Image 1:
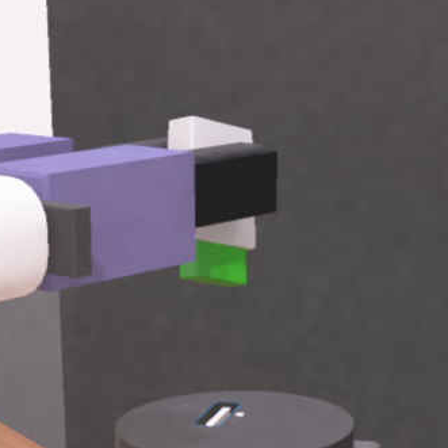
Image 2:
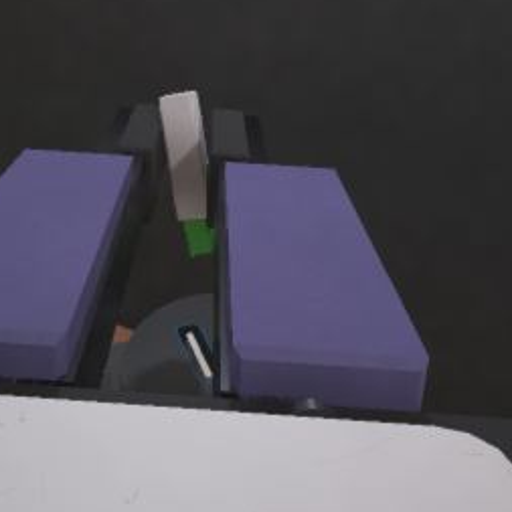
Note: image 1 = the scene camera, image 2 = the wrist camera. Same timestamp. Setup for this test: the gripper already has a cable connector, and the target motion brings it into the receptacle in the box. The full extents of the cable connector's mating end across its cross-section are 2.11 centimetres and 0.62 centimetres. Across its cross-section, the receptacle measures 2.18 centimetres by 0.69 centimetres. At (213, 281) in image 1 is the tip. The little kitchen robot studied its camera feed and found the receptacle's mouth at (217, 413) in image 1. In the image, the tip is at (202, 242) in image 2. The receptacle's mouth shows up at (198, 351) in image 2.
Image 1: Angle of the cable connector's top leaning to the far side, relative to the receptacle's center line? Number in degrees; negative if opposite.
22
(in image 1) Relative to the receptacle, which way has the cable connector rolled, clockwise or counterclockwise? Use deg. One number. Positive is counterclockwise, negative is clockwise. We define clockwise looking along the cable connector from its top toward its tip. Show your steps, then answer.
Across its tip, its midline runs from (204, 283) to (222, 280)
Matched to the receptacle, that would run from (202, 282) to (224, 281)
So it's rolled about 22° clockwise
Answer: -22
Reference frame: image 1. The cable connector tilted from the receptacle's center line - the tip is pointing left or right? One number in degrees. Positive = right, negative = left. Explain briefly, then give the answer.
Tip at (213, 281)
30 mm back along its center line: (211, 169)
If it were straight, that would be at (211, 168)
The difference has a component of 0.5 px right
At about 3.82 px/mm, that's 0.5 / 3.82 = 0.1 mm
Its top leans asin(0.1 / 30) = 0° that way
Answer: 0
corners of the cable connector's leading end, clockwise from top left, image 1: (178, 278), (196, 276), (247, 284), (230, 287)
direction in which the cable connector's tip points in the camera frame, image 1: [0.02, 1.00, -0.09]
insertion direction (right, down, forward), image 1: [0.02, 0.96, 0.29]
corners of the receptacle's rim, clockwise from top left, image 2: (176, 327), (196, 323), (224, 377), (201, 383)
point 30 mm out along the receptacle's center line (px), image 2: (205, 263)
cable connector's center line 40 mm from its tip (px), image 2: (179, 99)
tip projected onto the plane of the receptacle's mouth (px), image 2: (194, 348)
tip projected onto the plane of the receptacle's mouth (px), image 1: (216, 412)
